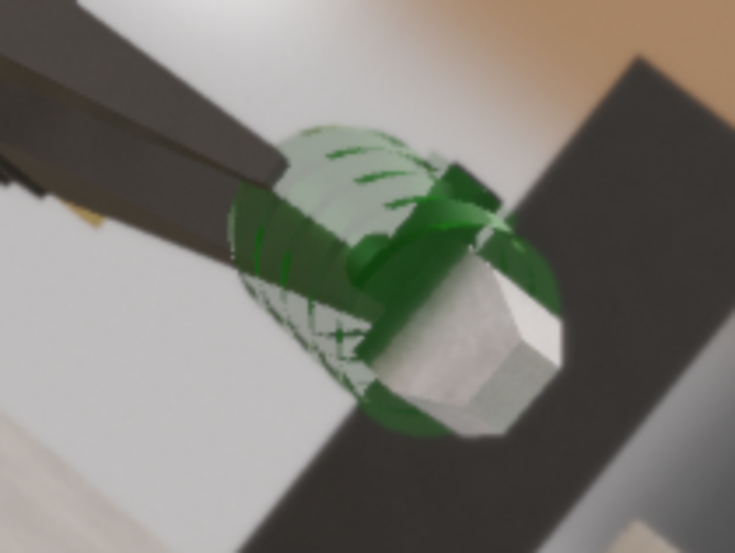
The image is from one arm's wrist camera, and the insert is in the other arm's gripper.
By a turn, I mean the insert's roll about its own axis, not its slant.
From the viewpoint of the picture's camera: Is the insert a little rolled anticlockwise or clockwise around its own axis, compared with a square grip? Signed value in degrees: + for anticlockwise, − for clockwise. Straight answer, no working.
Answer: 5
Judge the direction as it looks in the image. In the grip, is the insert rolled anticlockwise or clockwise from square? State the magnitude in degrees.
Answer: 5° anticlockwise
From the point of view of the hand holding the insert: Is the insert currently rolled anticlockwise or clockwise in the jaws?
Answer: Clockwise
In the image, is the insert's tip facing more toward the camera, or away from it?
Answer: Toward
